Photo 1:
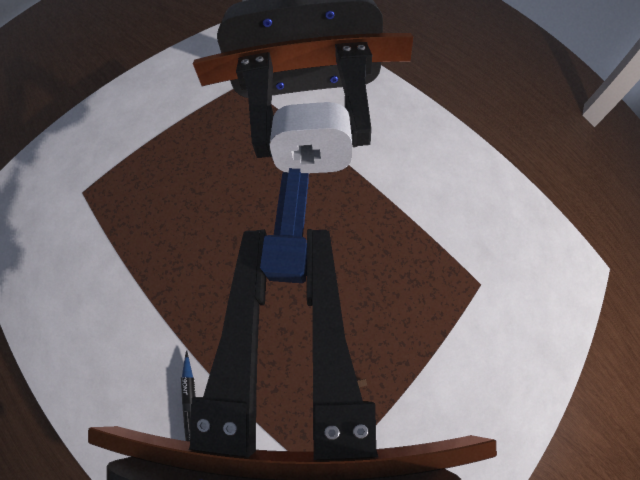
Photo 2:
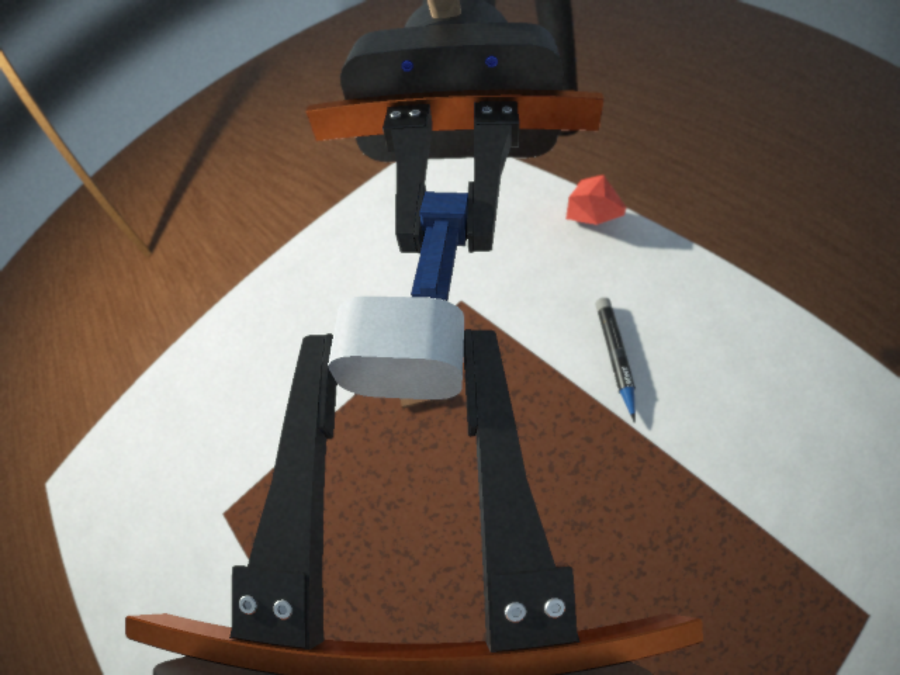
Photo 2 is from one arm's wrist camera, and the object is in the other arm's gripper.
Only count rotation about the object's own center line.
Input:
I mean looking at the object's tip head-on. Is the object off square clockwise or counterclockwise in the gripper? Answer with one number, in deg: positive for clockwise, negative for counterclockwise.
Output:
1
